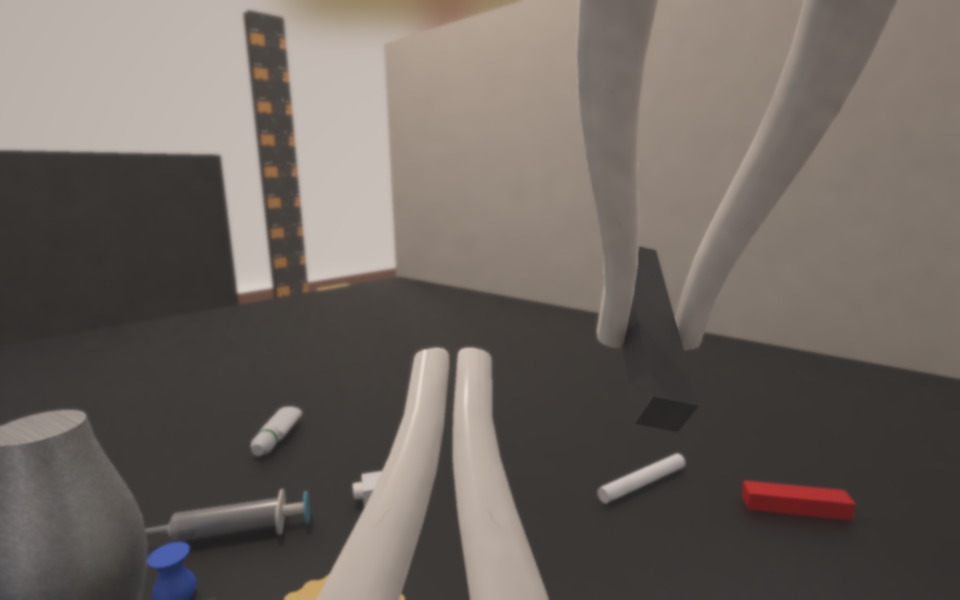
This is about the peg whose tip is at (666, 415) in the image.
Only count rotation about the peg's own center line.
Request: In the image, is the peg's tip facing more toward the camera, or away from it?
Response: Toward
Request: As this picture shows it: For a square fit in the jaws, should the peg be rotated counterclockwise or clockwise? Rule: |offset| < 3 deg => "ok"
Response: Counterclockwise
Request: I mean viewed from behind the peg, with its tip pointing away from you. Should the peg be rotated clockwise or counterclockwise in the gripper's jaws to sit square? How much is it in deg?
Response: Clockwise, 13 deg
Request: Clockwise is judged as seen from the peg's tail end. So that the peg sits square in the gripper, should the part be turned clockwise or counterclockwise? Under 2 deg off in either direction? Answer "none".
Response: Clockwise
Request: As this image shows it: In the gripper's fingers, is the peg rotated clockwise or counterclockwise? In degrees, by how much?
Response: Clockwise, 13 deg
